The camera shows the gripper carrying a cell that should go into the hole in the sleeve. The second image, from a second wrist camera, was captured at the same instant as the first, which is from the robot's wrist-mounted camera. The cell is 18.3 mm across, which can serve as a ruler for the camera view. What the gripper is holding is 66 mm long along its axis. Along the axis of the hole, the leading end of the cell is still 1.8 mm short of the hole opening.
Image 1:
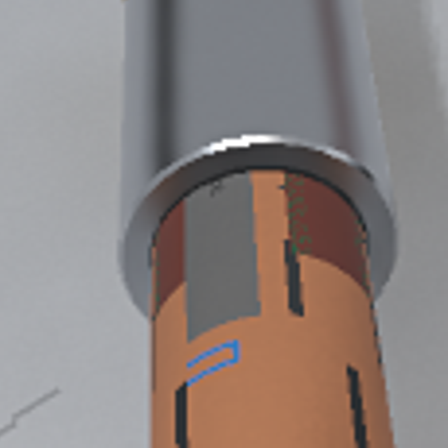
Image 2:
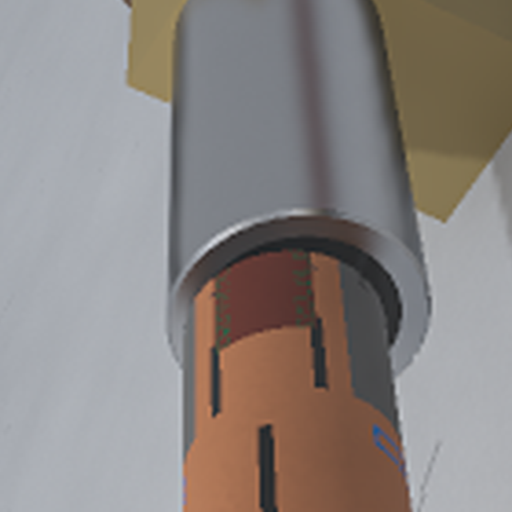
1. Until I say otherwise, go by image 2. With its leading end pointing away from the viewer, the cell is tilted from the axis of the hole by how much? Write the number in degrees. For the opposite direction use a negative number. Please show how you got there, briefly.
If it were straight, the cell would be seen about 43° from end-on
It's seen about 43° from end-on
Its back end leans 43 - 43 = 0°
Answer: 0
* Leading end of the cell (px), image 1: (258, 253)
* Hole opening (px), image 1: (260, 252)
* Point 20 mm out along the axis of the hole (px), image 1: (273, 444)
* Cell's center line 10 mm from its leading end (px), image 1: (264, 344)
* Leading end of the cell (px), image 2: (284, 328)
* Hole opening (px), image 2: (299, 319)
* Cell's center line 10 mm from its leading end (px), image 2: (290, 415)
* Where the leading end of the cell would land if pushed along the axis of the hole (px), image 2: (283, 314)
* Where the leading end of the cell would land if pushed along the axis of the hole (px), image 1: (257, 238)
